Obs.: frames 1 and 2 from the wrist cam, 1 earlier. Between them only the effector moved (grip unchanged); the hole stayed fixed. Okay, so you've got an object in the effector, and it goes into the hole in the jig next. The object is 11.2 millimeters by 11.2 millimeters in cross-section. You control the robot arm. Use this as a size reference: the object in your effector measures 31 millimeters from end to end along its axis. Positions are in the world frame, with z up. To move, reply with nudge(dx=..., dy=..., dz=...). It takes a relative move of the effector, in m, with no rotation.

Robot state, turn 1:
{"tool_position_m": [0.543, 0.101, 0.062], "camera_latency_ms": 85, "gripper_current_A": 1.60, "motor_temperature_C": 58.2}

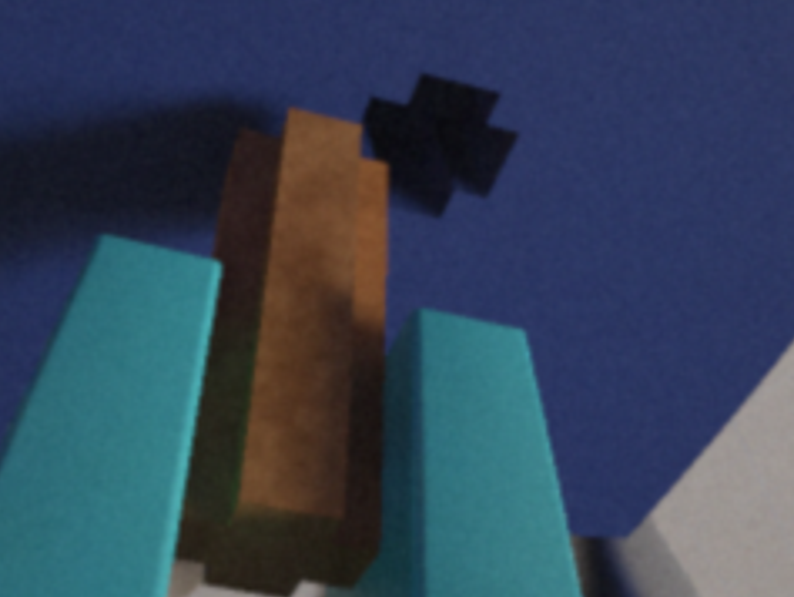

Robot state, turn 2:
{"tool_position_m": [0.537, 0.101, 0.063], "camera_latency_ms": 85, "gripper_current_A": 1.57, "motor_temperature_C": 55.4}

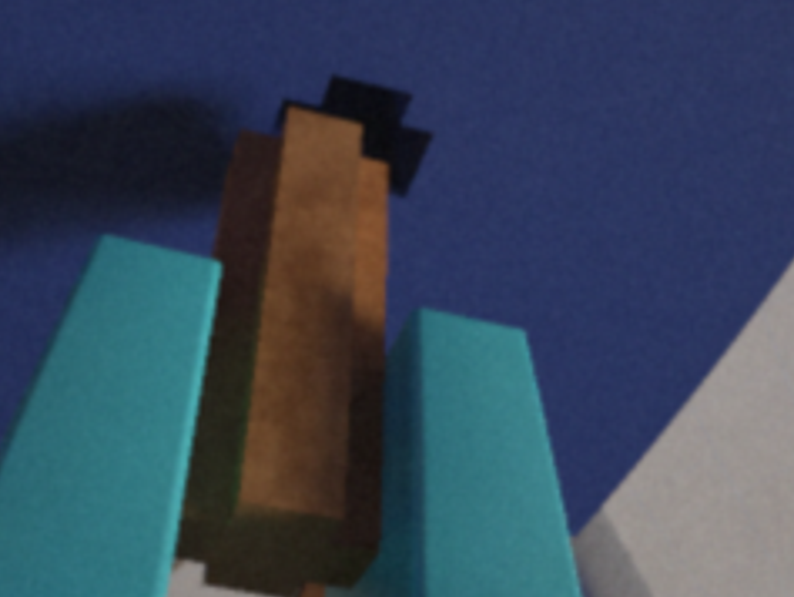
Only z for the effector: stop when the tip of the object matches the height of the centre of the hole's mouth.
nudge(dx=0.000, dy=0.000, dz=-0.004)
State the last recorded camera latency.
85 ms
